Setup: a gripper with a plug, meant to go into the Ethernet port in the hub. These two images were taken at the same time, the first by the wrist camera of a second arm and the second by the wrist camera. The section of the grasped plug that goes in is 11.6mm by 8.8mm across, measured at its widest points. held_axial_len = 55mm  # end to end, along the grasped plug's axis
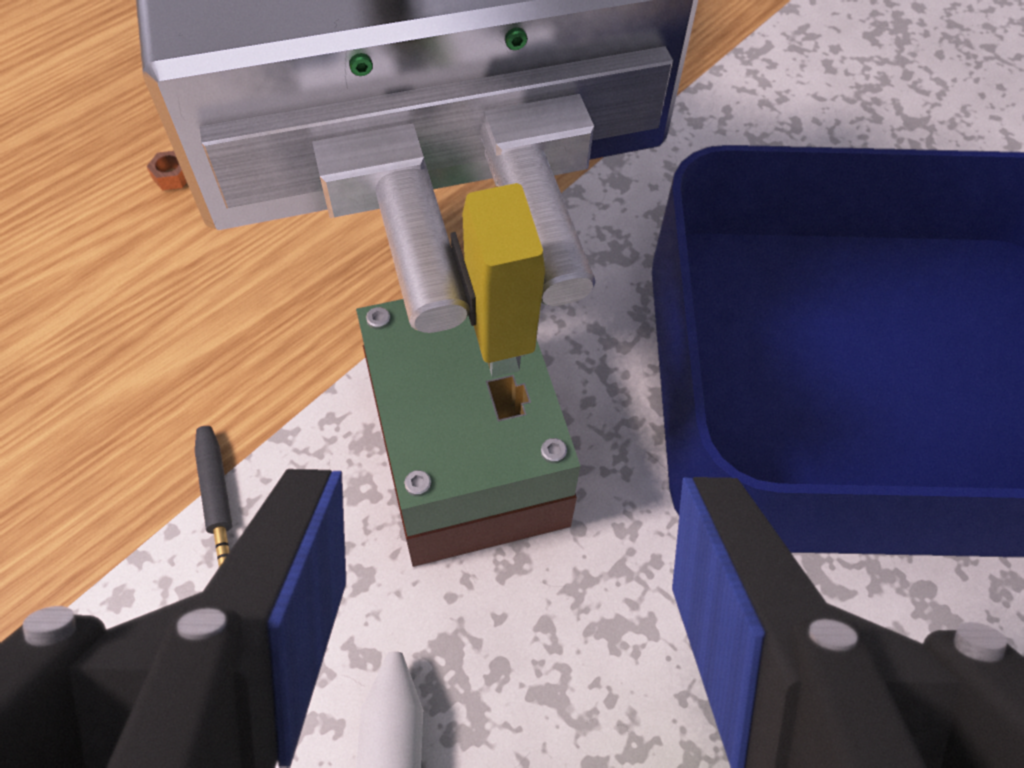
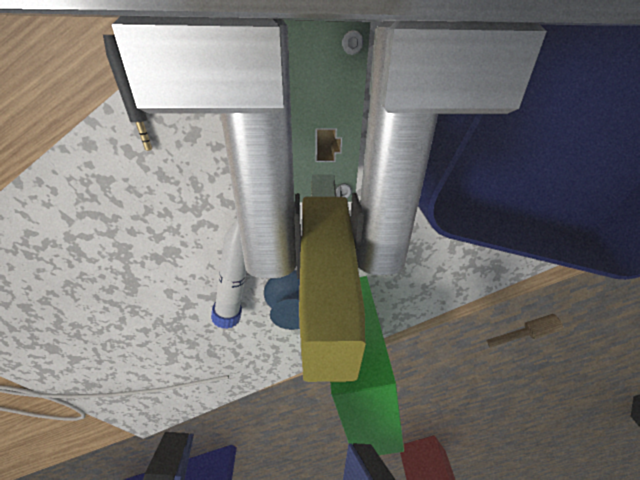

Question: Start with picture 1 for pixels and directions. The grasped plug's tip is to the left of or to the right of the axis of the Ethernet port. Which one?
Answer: Left

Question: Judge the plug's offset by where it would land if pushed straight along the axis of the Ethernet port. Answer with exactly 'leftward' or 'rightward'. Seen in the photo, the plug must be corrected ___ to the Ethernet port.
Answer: rightward

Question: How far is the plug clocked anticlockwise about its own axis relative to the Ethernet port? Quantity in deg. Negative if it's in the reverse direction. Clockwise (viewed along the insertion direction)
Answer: 0

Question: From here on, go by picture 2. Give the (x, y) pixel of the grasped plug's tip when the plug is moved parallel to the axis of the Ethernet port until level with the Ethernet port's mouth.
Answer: [317, 156]

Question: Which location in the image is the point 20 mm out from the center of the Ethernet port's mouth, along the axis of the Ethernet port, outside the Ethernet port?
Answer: [330, 164]

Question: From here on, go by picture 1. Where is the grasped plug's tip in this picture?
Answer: [499, 352]

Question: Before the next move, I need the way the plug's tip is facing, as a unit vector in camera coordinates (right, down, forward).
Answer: [-0.03, 0.38, 0.93]

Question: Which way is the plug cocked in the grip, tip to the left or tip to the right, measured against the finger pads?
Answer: Right

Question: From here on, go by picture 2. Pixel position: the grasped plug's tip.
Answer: [322, 190]

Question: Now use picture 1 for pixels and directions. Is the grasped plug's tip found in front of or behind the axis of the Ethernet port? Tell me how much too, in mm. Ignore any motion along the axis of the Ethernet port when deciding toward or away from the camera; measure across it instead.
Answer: 5.1 mm in front

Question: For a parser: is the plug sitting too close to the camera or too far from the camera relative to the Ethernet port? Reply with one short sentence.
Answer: It is too close to the camera.

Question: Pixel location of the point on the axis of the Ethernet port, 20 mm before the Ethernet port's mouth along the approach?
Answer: [506, 357]

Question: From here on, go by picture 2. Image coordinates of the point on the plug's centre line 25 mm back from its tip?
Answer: [325, 246]

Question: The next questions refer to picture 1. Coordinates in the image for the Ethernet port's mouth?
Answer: [505, 397]

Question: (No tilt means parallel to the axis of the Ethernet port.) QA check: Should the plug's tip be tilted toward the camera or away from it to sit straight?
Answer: The tip should be tilted 8° toward the camera.

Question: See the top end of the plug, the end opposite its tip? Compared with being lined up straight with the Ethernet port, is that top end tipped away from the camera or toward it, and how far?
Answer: Toward the camera, 8 degrees.

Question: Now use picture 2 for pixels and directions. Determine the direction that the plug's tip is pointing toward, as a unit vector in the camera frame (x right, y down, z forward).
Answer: [-0.02, -0.68, 0.73]

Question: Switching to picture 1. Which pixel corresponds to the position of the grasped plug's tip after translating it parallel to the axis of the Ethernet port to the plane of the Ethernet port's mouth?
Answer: [498, 414]

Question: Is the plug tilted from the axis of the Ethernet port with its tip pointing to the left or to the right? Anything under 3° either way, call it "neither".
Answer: neither

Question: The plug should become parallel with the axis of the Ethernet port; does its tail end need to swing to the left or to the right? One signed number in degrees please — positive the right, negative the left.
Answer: -1

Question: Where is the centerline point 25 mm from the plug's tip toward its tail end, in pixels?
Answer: [501, 302]

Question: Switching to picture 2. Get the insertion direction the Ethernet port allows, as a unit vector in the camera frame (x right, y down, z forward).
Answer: [-0.06, -0.57, 0.82]

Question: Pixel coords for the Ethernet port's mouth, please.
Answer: [325, 145]

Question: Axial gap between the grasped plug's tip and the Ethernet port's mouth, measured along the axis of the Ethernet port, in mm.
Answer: 29.9 mm

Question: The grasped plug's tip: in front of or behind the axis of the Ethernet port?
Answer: Behind
